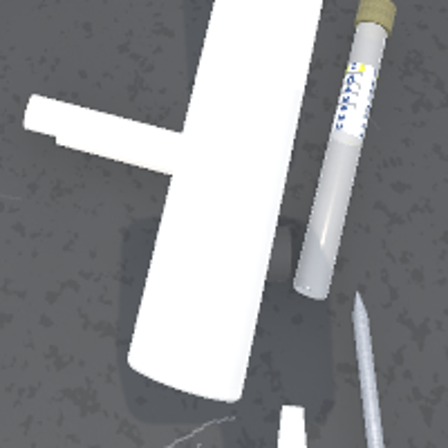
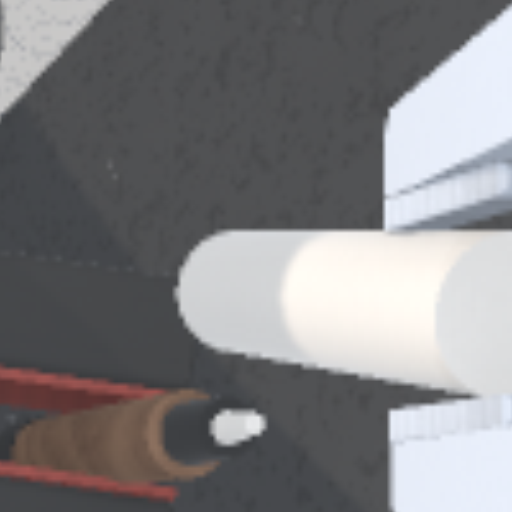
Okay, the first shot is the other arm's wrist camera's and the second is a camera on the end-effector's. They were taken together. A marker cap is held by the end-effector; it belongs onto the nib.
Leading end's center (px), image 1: (182, 381)
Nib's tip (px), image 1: (292, 406)
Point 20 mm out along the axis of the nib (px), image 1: (296, 180)
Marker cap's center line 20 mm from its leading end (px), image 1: (233, 155)
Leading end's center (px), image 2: (233, 291)
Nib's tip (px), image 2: (254, 423)
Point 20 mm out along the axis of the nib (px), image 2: (364, 406)
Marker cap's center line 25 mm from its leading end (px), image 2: (340, 300)
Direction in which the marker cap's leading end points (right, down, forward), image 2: [-0.18, -0.19, 0.96]
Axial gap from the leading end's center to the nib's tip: 1 mm
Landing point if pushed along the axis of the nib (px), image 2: (227, 293)
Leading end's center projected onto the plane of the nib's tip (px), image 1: (181, 399)
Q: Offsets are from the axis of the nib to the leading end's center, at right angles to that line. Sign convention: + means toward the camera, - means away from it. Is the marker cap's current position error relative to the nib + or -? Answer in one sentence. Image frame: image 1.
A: The error is +.
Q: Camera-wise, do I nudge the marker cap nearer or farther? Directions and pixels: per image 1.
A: farther
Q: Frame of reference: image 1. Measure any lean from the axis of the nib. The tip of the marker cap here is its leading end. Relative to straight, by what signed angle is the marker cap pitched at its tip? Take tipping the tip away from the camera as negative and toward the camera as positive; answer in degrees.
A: -3°
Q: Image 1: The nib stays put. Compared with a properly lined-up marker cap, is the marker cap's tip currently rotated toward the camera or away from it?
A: The tip is rotated 3° away from the camera.
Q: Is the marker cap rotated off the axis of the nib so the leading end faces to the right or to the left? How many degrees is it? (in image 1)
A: 10 degrees left
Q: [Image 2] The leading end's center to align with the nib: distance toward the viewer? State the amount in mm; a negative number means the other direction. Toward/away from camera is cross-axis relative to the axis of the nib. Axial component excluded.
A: 0
